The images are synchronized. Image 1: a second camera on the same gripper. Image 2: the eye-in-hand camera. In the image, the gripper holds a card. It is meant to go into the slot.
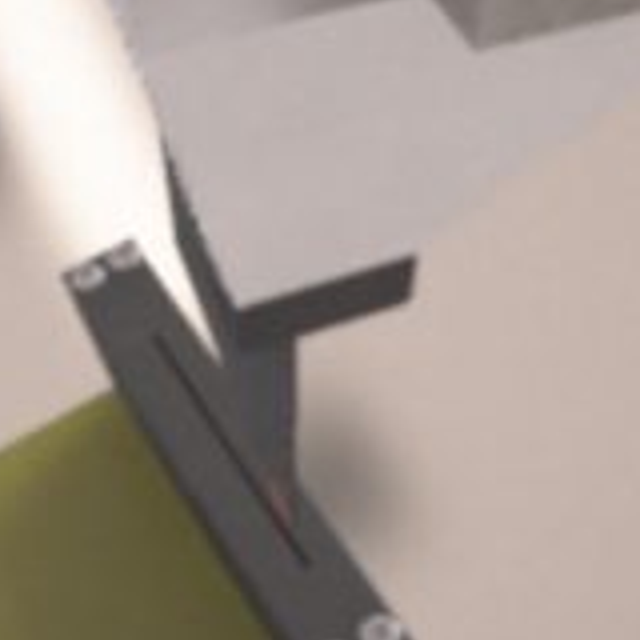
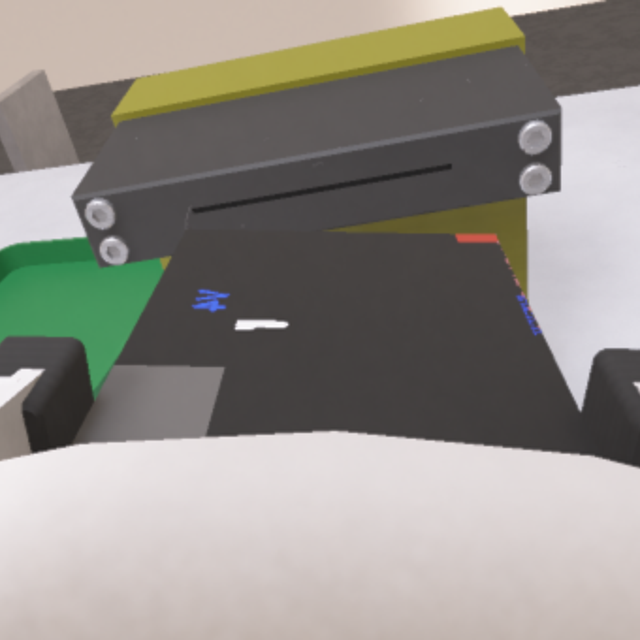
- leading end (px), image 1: (228, 375)
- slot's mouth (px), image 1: (226, 444)
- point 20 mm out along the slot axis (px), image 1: (207, 389)
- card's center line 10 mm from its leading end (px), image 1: (225, 337)
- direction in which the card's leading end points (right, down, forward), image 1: [0.04, 0.64, 0.77]
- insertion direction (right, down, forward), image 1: [0.14, 0.59, 0.79]
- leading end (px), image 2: (340, 234)
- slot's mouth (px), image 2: (319, 189)
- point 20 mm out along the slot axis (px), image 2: (317, 231)
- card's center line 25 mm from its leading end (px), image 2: (339, 288)
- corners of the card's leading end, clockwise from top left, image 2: (194, 228), (487, 234), (486, 239), (194, 233)
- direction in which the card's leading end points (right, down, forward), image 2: [0.03, -0.56, 0.83]
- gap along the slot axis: 28.7 mm
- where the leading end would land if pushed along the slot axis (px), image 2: (339, 172)
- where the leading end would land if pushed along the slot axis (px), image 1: (253, 457)
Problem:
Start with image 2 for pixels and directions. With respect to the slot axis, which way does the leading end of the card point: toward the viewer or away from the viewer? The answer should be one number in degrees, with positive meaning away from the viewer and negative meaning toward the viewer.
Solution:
6
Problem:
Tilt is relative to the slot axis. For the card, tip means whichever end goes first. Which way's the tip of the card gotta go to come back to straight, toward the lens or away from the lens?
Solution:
Toward
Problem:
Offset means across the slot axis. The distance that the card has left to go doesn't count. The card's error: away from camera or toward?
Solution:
Toward the camera.
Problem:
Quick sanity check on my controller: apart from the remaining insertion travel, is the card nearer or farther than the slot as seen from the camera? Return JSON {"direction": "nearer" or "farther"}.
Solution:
{"direction": "nearer"}
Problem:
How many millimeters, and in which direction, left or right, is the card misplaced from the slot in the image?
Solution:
4.1 mm, right
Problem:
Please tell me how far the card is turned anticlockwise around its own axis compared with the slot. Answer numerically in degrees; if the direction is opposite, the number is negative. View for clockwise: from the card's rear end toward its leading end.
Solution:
-11
